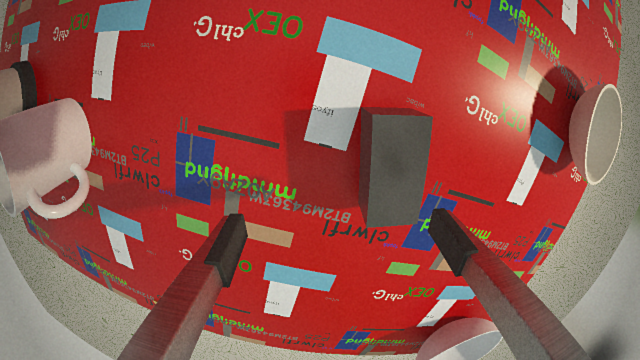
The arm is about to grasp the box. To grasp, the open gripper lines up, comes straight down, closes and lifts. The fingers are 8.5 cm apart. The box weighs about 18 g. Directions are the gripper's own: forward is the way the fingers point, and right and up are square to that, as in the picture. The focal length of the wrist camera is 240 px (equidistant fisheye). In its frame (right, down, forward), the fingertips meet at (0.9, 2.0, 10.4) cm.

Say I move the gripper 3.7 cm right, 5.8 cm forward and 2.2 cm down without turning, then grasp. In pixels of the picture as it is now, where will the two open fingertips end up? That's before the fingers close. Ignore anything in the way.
(324, 203) and (436, 199)

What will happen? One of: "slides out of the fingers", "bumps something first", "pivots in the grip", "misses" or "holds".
holds
